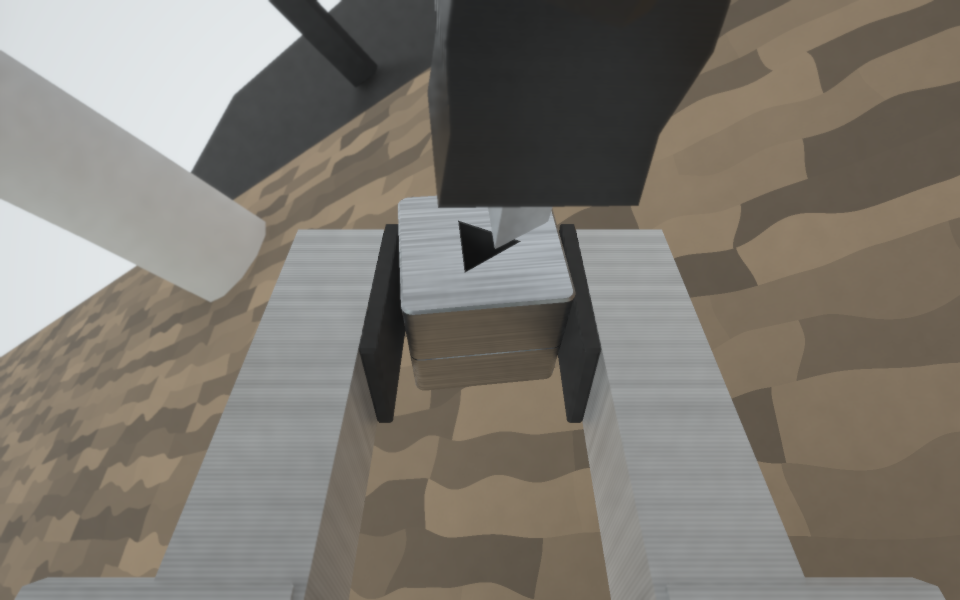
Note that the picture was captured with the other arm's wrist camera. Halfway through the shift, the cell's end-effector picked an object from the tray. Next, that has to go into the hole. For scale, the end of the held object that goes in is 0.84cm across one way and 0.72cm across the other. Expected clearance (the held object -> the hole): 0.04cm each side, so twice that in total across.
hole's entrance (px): [481, 244]
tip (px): [509, 223]
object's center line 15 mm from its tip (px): [531, 118]
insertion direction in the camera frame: [-0.02, 0.58, 0.81]
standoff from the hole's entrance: 11.3 mm
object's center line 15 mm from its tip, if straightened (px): [519, 116]
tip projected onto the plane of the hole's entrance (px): [504, 279]
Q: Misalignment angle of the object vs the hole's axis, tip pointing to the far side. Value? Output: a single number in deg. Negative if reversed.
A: 0.4
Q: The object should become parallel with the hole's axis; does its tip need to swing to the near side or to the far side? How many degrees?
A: near side, 0.4 degrees
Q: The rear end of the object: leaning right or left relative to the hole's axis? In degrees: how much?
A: right, 4.6 degrees
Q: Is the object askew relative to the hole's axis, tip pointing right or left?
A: left
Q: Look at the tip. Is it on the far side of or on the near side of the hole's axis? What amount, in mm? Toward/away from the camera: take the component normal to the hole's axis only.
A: near side, 6.4 mm
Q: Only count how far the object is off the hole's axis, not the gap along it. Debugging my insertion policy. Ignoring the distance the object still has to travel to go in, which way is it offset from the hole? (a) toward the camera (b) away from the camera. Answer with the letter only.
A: a
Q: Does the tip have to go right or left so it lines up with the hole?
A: left
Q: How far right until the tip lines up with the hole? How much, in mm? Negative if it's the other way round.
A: -3.6
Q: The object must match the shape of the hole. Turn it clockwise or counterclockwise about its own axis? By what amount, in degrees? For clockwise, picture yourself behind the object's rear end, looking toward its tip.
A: 0.0 degrees
